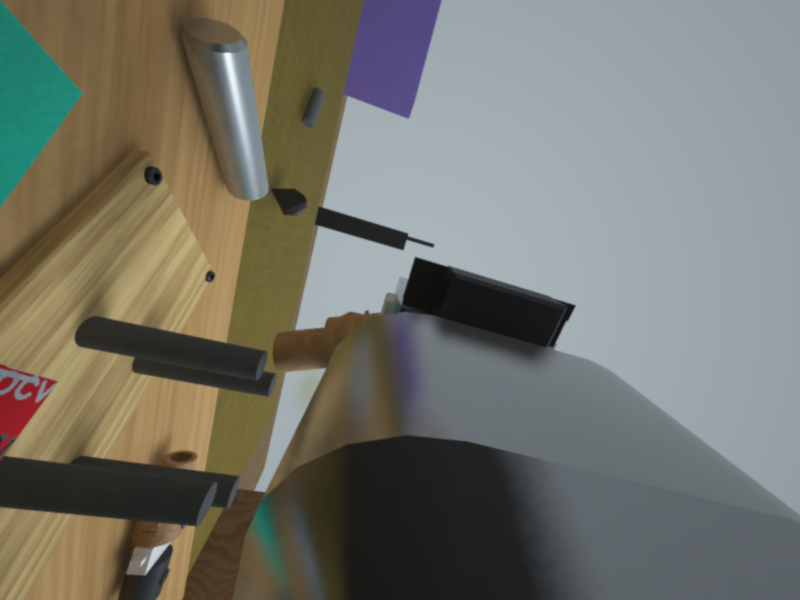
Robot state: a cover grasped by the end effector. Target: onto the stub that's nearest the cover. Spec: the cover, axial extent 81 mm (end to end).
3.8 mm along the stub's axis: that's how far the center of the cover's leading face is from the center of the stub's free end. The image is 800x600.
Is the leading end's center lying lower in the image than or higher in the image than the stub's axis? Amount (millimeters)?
higher, 6.6 mm
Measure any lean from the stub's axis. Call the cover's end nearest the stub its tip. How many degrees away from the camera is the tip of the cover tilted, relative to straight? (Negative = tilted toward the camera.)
14°
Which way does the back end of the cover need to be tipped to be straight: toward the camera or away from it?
The back end needs to be tipped away from the camera.
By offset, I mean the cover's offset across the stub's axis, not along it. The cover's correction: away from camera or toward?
Toward the camera.
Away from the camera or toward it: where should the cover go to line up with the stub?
Toward it
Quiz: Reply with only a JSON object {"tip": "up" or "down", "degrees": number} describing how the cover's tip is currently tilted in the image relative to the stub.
{"tip": "down", "degrees": 17}
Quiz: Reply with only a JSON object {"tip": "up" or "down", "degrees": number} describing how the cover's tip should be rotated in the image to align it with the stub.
{"tip": "up", "degrees": 17}
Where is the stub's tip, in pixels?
(261, 365)
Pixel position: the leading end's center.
(281, 351)
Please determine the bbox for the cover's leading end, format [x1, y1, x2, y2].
[272, 331, 289, 372]
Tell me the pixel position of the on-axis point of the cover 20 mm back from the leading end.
(329, 347)
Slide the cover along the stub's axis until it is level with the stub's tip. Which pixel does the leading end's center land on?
(272, 349)
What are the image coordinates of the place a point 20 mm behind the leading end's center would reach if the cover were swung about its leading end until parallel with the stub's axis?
(329, 361)
